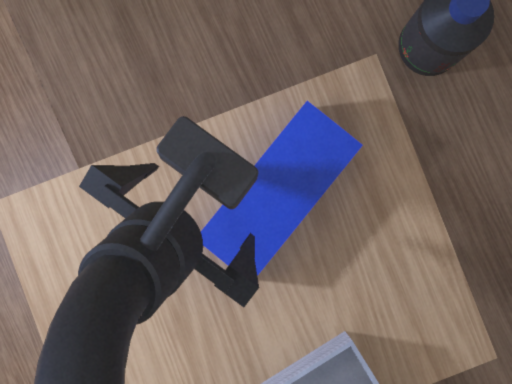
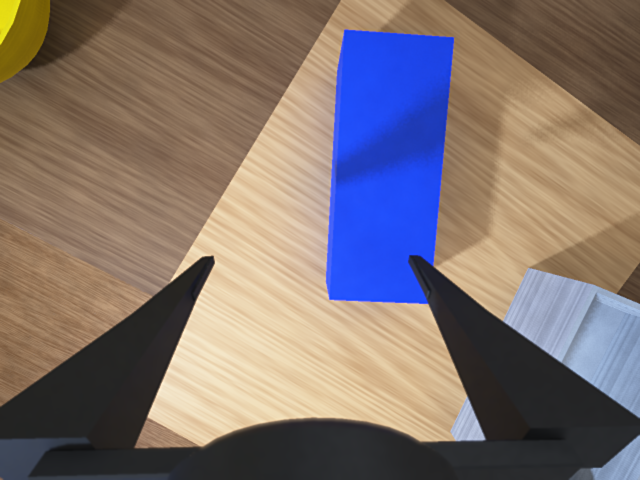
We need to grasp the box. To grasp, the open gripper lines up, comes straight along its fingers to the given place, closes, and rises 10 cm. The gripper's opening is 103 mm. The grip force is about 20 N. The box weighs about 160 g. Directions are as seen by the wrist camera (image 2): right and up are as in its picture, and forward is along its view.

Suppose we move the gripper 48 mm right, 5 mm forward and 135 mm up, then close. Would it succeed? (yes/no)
no

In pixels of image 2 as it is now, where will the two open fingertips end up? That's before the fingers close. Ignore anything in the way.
(305, 10) and (492, 13)

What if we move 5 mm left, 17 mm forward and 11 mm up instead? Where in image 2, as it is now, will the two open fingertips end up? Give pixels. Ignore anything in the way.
(216, 239) and (390, 238)

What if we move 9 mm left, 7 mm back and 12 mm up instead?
(191, 235) and (395, 234)

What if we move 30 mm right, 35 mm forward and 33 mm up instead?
(280, 204) and (436, 205)

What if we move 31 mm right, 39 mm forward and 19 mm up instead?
(283, 227) and (437, 227)

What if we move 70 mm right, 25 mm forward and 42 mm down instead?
(344, 325) and (508, 323)

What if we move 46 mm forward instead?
(239, 254) and (388, 254)

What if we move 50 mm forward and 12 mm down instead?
(241, 271) and (386, 270)

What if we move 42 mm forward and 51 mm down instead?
(237, 330) and (389, 328)
